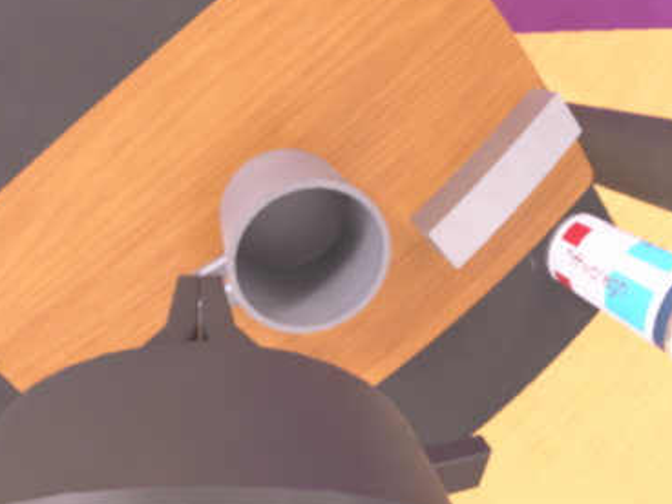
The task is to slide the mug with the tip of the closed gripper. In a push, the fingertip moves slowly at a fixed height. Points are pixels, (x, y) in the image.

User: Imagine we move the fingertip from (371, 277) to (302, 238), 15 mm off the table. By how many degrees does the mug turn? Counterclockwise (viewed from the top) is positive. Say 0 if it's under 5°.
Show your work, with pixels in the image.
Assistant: In the image, it goes mostly left.
The center of mass is at (285, 235). Projected to the push's height, it's at (280, 225).
The push's line passes through the center of mass.
Pushing left, through the center of mass, slides it with almost no turn.
Answer: 0
